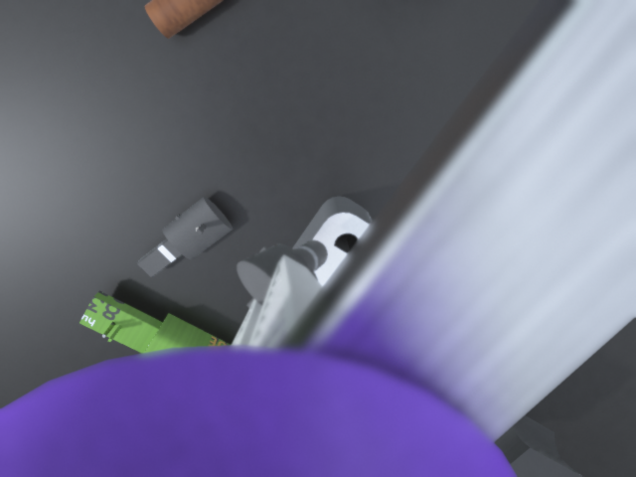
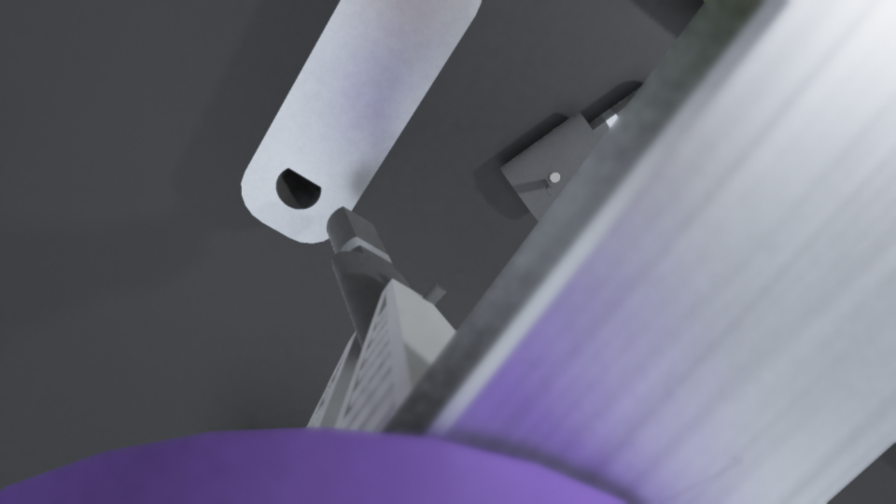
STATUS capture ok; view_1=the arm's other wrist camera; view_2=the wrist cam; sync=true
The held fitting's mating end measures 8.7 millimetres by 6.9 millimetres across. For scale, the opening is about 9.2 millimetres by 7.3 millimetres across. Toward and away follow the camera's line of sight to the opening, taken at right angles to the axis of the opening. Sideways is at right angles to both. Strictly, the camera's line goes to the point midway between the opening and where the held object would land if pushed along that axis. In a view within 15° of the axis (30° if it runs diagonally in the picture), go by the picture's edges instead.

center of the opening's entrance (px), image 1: [347, 245]
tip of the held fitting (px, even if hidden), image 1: [314, 253]
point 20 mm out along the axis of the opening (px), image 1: [353, 271]
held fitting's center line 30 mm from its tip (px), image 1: [277, 279]
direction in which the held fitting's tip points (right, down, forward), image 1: [0.29, -0.17, 0.94]
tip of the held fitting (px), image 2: [349, 224]
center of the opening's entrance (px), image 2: [298, 188]
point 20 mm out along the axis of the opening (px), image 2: [276, 221]
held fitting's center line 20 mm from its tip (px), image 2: [376, 287]
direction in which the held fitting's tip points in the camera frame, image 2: [-0.34, -0.54, 0.77]
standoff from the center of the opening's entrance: 13 mm
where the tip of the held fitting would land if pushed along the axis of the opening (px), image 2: [356, 202]
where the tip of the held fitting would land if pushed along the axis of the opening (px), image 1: [314, 237]
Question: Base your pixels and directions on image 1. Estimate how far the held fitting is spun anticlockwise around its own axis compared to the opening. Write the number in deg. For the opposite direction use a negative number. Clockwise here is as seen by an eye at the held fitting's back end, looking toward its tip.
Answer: -8
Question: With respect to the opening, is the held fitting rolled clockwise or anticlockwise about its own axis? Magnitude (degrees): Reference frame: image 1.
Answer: clockwise, 8°
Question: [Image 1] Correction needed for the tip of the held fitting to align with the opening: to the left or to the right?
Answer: right
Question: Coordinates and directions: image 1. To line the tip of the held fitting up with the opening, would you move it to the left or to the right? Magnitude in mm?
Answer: right, 11 mm
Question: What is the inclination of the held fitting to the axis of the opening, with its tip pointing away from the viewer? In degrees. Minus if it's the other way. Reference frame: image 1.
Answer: 15
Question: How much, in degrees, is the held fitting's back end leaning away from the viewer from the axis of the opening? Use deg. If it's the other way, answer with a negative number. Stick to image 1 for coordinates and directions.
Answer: -15
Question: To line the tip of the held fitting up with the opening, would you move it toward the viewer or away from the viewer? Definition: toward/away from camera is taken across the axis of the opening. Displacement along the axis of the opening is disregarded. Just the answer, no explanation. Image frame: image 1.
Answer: away
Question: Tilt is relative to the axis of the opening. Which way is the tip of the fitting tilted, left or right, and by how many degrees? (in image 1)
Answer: Right, 16 degrees
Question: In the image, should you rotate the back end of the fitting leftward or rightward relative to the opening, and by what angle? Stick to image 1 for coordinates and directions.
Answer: Rightward, 16°
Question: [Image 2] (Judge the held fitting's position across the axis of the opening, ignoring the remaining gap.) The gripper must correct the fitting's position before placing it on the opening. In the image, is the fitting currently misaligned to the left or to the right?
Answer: To the right
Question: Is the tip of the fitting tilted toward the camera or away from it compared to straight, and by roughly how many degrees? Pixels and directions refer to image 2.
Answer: Toward the camera, 2°
